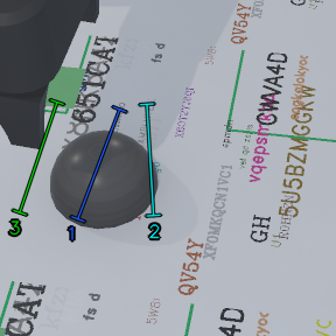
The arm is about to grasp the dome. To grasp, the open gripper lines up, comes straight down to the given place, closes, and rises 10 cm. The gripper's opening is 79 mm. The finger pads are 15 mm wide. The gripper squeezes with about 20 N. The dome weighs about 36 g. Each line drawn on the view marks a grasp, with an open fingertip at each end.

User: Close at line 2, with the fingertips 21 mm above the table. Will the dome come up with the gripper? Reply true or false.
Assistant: false
